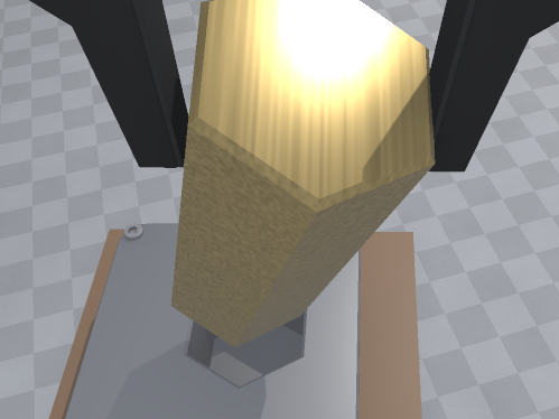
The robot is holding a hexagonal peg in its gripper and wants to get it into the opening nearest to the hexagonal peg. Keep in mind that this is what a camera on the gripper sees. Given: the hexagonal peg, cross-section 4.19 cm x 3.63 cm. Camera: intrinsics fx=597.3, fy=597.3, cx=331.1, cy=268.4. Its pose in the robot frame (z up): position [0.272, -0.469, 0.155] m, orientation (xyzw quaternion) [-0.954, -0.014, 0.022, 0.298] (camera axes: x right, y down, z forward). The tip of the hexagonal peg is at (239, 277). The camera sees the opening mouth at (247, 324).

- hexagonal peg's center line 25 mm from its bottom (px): (251, 246)
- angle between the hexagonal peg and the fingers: 16.4°
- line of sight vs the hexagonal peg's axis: 19.5°
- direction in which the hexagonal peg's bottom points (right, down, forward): [-0.27, 0.32, 0.91]
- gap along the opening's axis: 31 mm
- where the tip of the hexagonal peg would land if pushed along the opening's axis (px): (254, 329)
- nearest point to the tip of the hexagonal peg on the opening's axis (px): (231, 272)
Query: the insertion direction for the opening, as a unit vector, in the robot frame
[0.00, 0.00, -1.00]
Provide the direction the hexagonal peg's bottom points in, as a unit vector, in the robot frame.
[-0.31, 0.24, -0.92]
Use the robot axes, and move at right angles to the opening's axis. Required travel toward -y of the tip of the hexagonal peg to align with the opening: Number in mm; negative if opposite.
-2
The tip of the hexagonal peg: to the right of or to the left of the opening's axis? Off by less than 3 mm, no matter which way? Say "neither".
neither
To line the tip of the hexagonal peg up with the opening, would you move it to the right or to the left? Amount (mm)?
2 mm left
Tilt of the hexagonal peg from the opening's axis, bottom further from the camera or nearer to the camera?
further
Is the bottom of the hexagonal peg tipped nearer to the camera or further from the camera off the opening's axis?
further
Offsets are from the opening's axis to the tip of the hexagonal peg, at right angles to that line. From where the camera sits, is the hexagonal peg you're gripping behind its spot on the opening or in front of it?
In front
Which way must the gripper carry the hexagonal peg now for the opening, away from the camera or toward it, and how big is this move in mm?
Away from the camera, 3 mm.
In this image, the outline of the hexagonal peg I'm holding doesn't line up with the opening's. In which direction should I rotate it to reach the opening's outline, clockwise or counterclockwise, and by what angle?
Clockwise, 3.5°.
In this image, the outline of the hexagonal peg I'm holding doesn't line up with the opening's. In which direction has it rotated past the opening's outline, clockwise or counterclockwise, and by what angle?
Counterclockwise, 3.5°.
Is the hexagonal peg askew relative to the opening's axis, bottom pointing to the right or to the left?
left
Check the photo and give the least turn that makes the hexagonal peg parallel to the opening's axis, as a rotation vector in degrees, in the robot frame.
[-14, -18, 0]
